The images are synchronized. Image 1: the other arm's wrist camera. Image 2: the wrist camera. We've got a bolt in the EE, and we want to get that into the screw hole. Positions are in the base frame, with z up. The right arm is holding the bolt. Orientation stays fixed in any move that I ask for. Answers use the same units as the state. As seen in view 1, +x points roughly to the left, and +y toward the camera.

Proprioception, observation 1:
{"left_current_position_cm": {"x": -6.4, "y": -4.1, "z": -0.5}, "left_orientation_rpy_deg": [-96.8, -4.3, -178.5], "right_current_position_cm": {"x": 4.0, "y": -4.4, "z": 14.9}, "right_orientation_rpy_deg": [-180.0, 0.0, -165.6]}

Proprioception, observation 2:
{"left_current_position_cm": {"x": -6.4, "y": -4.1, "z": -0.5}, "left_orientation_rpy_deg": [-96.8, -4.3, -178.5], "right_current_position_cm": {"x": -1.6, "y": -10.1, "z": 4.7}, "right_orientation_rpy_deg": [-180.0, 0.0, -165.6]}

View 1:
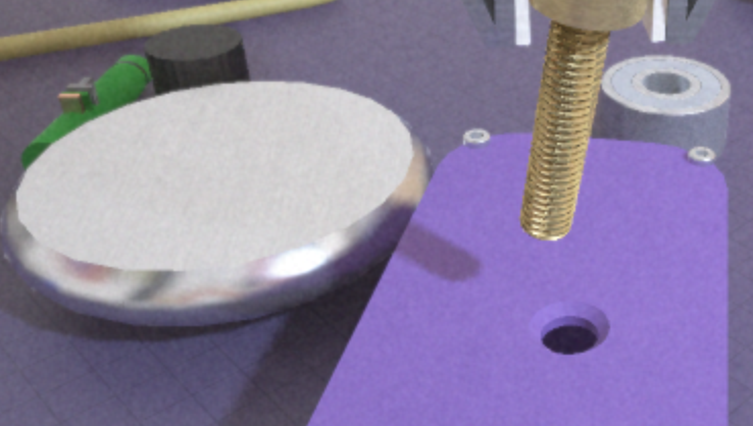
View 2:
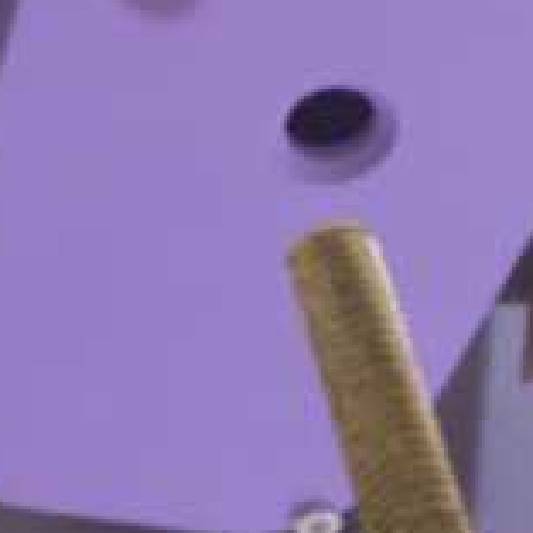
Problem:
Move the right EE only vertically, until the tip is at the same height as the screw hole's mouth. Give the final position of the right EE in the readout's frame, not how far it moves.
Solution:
{"x": -1.6, "y": -10.1, "z": 2.8}
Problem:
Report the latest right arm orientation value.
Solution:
[-180.0, 0.0, -165.6]
